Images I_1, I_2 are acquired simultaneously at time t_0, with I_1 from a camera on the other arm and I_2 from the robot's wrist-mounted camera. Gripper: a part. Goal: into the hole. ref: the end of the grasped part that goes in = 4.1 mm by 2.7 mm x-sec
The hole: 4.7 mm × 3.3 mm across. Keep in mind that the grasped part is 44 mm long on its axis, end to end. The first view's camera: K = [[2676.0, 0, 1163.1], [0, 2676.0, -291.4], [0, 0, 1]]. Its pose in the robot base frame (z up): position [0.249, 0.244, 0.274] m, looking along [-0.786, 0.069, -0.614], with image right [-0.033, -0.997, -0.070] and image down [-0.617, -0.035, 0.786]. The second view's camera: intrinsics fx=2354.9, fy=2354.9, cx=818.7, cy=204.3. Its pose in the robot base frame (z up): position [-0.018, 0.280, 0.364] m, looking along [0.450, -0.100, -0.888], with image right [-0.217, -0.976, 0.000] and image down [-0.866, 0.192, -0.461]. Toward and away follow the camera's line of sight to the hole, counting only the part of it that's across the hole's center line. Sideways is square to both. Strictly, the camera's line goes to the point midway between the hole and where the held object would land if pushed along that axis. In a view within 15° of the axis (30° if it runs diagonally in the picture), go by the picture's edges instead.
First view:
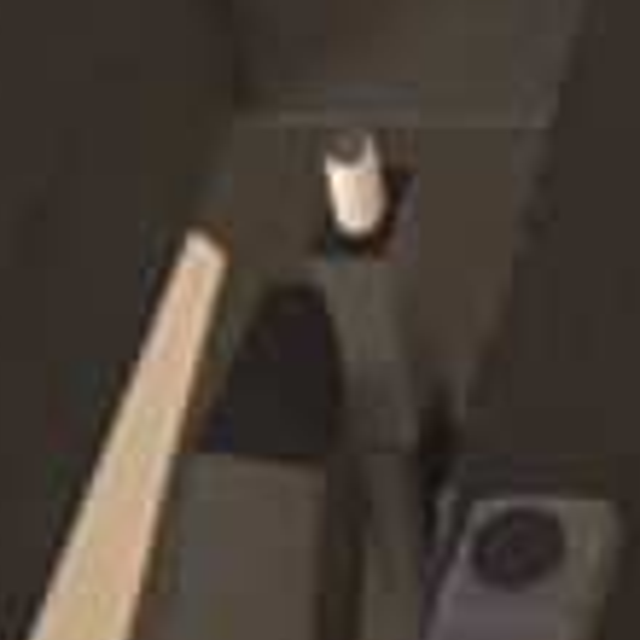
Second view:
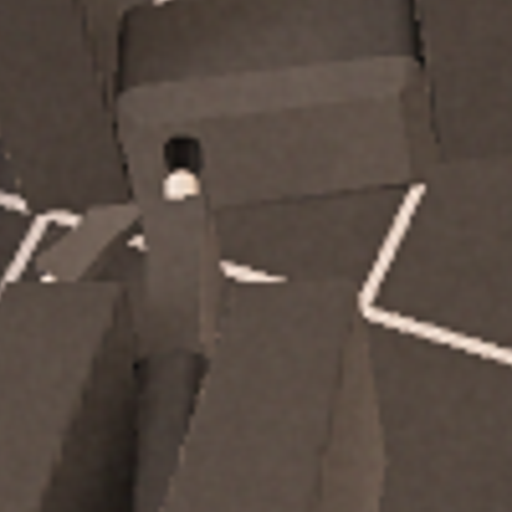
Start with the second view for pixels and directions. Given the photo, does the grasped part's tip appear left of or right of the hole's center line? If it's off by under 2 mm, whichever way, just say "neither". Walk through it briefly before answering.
Tip at (183, 188), hole at (184, 156)
Gap along the axis ≈ 4.6 mm
Pushed straight in, it lands at (184, 157)
Its miss has a component of 0.2 px right
Scale that way ≈ 11.94 px/mm
Offset = 0.2 / 11.94 = 0.0 mm
Answer: neither
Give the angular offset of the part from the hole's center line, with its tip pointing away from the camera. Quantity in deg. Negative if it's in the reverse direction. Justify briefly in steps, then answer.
If it were straight, the part would be seen about 36° from end-on
It's seen about 42° from end-on
Its back end leans 42 - 36 = 6° farther from the camera, so its tip points closer to the camera
Answer: -6
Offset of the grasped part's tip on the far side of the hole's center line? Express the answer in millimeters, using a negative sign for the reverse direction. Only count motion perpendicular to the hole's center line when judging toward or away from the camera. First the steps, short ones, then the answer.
The second view: tip at (183, 188), hole at (184, 156)
The first view: tip at (348, 147), hole at (339, 94)
Let g be the gap along the axis, d the offset away from the second view's camera, and s the offset to the right in the second view
s ≈ 0.0 mm
In the second view it looks 2.7 mm out along the axis: 0.58 g + 0.82 d = 2.7
In the first view it looks 3.8 mm out along the axis: 0.83 g - 0.54 d + 0.09 s = 3.8
Solving: g = 4.6 mm, d = 0.0 mm
Answer: 0.0
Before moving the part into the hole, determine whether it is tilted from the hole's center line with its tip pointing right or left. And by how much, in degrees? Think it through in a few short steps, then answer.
Tip at (183, 188)
20 mm back along its center line: (180, 357)
If it were straight, that would be at (179, 338)
The difference has a component of 1.2 px right
At about 13.13 px/mm, that's 1.2 / 13.13 = 0.1 mm
Its back end leans asin(0.1 / 20) = 0° that way
Answer: 0 deg
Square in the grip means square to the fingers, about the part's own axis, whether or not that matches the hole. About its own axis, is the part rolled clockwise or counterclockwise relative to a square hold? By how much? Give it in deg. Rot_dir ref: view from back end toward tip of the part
Hard to tell from this view: somewhere between 15 deg clockwise and 17 deg counterclockwise. A closer look or another angle would help.
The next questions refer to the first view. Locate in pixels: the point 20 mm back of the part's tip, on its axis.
(389, 350)
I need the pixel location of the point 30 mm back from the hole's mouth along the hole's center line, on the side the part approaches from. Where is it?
(395, 427)
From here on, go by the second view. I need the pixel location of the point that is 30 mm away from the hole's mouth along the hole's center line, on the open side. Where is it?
(178, 381)
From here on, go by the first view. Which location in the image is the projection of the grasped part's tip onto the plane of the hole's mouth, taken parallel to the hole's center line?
(339, 93)
